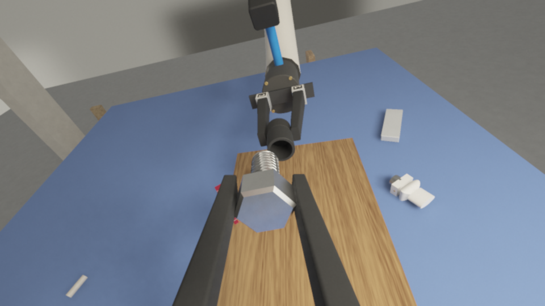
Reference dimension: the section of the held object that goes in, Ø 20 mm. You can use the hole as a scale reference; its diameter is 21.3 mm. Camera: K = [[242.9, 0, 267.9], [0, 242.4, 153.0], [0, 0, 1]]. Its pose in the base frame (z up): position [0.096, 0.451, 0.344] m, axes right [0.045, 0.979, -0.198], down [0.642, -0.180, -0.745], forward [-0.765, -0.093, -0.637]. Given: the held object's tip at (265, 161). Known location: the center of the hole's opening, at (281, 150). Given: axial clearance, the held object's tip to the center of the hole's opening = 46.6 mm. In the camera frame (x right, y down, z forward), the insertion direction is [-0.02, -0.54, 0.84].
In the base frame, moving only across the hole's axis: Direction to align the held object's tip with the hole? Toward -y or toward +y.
+y
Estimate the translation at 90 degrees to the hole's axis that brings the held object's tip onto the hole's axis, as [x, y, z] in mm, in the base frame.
[2.8, 11.1, -22.1]
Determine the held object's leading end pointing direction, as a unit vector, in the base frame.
[-0.99, 0.00, -0.17]
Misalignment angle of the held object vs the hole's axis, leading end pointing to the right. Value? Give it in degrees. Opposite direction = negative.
0
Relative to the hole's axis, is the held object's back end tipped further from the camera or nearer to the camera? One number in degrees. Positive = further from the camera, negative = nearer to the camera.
-2
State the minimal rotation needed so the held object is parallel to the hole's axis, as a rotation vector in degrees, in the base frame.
[0, 2, 0]
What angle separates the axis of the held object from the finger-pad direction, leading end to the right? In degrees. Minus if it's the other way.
1
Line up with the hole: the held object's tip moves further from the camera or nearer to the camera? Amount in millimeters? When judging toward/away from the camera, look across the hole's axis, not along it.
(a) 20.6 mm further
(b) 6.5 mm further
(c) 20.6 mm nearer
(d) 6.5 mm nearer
a
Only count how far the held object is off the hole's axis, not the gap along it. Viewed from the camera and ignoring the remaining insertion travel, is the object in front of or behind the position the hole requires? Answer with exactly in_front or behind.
in_front
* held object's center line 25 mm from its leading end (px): (264, 182)
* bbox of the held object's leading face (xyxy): [252, 150, 277, 171]
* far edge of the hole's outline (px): (281, 159)
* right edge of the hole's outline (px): (292, 149)
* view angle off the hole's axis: 32°
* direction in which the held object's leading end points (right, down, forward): [-0.01, -0.51, 0.86]
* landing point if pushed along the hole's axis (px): (264, 131)
